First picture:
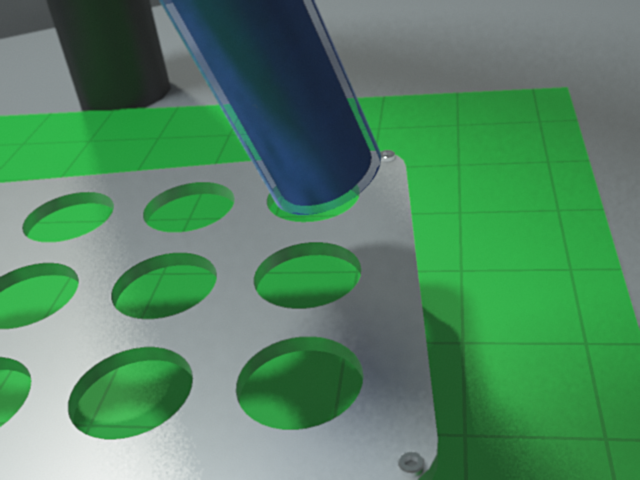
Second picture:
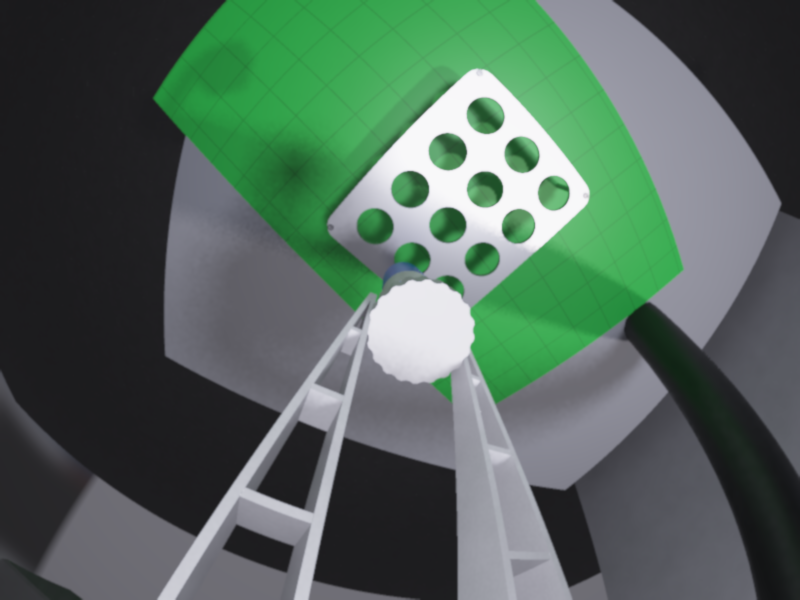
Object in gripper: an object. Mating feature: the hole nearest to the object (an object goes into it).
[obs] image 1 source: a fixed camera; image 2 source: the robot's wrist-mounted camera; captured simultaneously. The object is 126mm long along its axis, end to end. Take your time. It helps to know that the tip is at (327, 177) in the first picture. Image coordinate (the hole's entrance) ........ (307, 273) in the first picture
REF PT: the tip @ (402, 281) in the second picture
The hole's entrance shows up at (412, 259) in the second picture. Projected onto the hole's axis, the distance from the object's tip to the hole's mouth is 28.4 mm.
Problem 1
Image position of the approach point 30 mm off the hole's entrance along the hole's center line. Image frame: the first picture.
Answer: (291, 173)
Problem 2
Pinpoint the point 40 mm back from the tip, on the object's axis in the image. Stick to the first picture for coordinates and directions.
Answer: (255, 33)
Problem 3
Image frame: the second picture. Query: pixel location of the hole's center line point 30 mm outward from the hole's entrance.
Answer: (411, 274)
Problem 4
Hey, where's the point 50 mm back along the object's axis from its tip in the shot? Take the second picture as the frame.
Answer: (407, 294)
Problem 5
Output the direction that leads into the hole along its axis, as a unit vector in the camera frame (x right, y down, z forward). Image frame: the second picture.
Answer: [0.06, -0.45, 0.89]
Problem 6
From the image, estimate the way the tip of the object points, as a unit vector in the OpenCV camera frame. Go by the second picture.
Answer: [-0.04, -0.18, 0.98]
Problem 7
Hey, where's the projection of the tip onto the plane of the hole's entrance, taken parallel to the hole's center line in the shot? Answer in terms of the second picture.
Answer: (404, 267)
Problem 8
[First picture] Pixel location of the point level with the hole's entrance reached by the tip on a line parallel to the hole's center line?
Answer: (340, 271)
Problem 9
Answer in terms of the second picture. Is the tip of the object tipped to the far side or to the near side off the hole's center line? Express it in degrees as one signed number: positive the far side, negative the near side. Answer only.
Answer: 16
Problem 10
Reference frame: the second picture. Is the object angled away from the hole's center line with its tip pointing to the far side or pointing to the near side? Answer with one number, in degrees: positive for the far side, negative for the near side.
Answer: 16
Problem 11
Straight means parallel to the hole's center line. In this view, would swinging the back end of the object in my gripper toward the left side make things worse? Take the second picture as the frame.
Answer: No
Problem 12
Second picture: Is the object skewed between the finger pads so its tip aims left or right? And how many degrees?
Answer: right, 2°
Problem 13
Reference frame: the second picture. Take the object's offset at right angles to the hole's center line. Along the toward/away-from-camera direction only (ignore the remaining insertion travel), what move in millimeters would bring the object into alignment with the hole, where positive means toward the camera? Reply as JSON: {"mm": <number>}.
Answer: {"mm": 7}
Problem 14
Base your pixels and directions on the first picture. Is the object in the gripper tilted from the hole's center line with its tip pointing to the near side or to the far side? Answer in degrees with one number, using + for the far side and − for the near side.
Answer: 5
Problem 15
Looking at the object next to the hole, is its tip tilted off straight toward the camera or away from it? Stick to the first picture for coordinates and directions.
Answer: Its tip is tilted off away from the camera.
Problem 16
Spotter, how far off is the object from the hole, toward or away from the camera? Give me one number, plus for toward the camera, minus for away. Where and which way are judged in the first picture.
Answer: +1 mm
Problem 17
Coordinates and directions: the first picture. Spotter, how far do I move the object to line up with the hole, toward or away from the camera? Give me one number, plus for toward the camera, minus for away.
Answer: -1 mm
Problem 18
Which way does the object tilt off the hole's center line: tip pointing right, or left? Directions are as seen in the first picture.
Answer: right
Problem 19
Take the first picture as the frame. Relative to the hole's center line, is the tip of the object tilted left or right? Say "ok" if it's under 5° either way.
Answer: right
